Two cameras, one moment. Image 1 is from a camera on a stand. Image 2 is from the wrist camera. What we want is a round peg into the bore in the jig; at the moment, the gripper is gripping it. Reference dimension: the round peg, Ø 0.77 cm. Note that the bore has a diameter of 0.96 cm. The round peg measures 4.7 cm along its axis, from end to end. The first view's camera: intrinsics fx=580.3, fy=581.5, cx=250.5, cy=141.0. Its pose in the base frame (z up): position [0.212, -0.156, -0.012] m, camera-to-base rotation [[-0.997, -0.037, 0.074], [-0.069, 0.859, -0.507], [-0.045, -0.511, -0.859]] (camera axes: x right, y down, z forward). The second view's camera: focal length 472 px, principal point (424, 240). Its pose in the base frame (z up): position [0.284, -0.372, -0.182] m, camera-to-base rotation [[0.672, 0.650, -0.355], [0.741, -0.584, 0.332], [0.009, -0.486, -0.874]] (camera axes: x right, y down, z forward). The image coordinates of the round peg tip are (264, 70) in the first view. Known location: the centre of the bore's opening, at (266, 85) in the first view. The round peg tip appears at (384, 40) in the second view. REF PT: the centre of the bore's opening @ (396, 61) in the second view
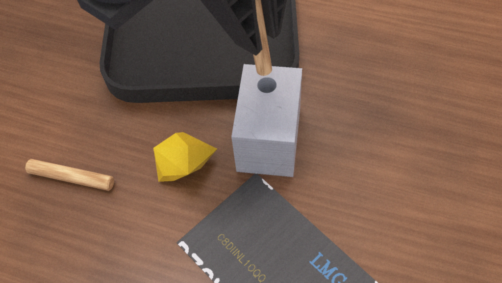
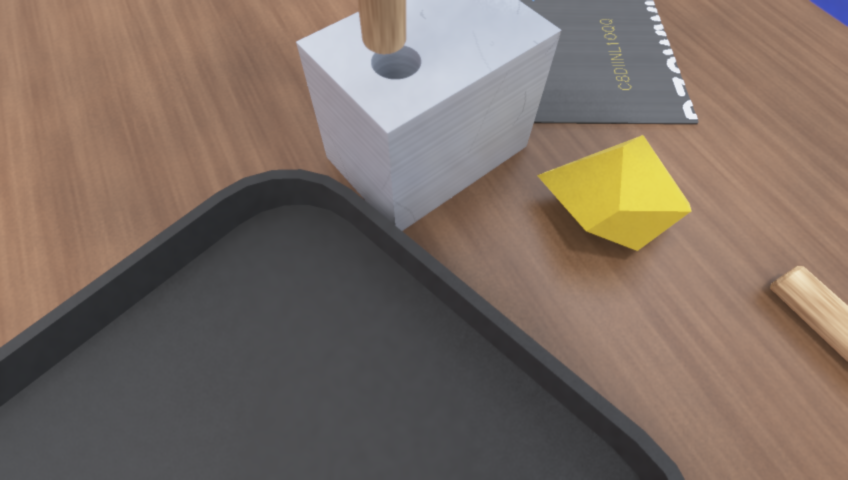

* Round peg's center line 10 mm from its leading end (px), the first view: (261, 56)
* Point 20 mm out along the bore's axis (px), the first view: (265, 59)
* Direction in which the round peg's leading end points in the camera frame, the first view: [0.14, 0.57, 0.81]
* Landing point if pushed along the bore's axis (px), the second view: (386, 73)
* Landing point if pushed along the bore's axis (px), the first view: (264, 79)
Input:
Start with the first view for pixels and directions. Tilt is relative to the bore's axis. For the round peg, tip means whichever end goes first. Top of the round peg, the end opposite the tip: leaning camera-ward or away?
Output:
Away
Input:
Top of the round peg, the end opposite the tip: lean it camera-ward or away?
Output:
Camera-ward
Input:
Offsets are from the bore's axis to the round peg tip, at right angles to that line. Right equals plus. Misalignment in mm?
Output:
-1 mm
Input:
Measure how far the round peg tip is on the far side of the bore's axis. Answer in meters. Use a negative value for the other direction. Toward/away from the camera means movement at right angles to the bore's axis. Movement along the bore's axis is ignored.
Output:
0.003
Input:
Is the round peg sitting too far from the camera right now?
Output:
Yes
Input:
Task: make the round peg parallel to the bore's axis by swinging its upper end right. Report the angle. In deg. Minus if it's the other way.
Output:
5.4
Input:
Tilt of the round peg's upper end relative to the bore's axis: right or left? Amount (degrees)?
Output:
Left, 5.4°
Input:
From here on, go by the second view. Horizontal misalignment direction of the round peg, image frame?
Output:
left
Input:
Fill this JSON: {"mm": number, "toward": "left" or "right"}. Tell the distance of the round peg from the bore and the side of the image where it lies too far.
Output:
{"mm": 2, "toward": "left"}
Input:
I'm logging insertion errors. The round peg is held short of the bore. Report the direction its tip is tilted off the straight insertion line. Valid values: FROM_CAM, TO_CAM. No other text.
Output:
FROM_CAM
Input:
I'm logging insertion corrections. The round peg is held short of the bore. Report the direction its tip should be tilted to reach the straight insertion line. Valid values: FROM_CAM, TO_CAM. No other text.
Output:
TO_CAM
